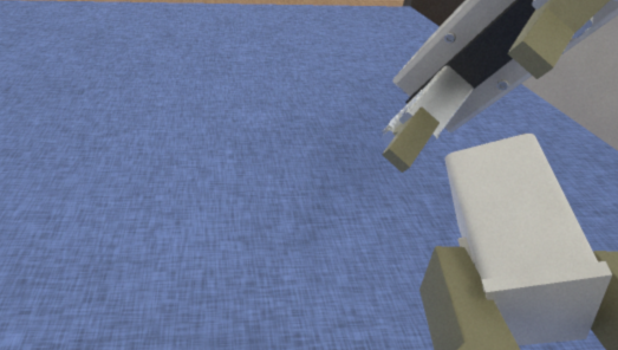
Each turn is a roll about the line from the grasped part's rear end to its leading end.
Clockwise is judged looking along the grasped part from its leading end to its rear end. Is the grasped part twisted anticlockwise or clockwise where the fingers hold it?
Clockwise

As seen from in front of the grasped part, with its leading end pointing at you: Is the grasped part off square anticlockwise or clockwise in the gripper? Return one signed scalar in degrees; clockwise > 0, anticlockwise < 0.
27

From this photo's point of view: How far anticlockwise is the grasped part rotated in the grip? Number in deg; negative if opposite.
27

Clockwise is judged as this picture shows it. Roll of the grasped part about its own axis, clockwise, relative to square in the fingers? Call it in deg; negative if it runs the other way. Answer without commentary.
-27
